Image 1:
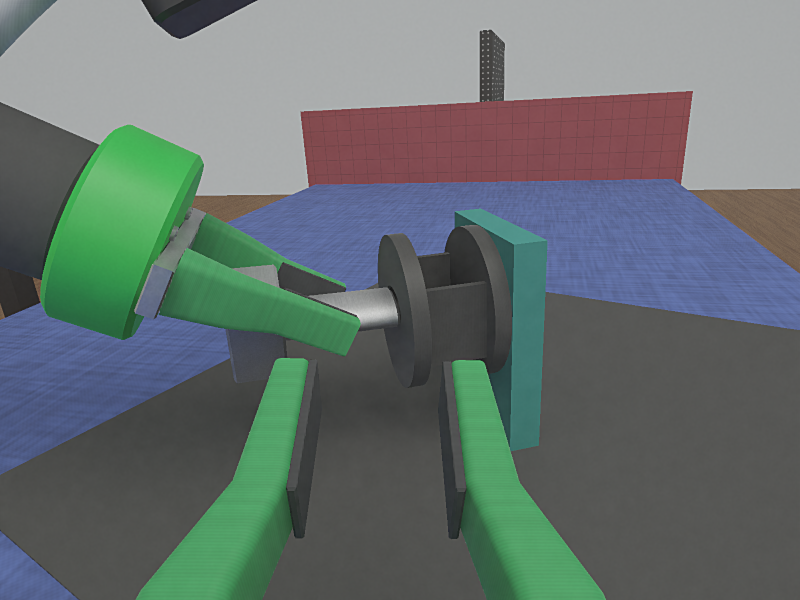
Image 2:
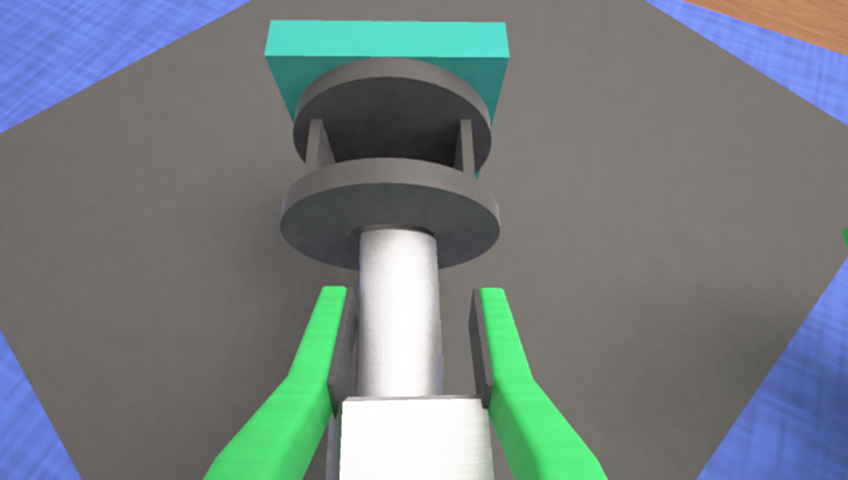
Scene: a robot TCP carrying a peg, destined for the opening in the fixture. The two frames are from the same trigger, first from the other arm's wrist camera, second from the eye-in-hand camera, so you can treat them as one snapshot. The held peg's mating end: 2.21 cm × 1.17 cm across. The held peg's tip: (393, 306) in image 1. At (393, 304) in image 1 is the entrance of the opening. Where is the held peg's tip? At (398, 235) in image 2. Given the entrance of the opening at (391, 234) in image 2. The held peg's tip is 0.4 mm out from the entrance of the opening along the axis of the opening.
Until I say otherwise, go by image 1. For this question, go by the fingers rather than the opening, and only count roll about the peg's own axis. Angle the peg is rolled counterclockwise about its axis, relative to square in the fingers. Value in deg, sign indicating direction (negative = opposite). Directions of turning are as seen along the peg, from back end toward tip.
-15.9
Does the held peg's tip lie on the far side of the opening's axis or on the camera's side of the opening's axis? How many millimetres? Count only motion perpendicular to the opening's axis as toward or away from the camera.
Camera's side, 2.1 mm
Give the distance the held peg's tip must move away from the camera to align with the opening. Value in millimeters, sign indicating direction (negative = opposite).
2.1
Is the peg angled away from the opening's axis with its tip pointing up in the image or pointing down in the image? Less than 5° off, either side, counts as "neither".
neither
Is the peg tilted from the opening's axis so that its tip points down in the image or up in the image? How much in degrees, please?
Down, 1.3°
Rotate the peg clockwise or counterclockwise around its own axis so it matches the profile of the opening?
Counterclockwise
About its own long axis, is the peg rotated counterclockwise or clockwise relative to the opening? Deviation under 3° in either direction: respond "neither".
Clockwise
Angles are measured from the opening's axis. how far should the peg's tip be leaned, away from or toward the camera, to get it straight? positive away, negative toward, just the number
-1.9°
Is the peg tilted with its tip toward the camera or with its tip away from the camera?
It's tilted 1.9° with its tip away from the camera.
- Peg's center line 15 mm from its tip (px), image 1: (357, 310)
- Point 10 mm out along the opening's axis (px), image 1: (369, 307)
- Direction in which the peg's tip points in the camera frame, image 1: [0.96, -0.11, 0.24]
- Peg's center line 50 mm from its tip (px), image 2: (401, 426)
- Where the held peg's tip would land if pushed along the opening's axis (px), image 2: (398, 234)
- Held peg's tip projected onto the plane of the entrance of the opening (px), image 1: (394, 306)
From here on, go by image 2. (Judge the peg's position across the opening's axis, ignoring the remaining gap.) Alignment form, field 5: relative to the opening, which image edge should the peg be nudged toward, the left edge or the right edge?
Left edge
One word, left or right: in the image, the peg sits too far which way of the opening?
right
